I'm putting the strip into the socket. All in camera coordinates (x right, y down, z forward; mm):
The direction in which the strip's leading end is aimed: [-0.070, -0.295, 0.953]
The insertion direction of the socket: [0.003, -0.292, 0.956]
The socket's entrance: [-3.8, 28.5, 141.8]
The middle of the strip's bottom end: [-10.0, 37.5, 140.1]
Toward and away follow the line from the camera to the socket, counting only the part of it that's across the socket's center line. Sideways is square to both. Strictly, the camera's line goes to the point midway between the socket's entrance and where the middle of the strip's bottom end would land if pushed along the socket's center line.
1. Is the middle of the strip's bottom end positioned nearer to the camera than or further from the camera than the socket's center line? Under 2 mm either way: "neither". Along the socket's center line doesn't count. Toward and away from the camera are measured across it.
Further
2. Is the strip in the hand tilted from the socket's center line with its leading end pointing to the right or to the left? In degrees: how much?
Left, 4°
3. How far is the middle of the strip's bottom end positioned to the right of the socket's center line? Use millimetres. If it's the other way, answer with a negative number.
-5.4
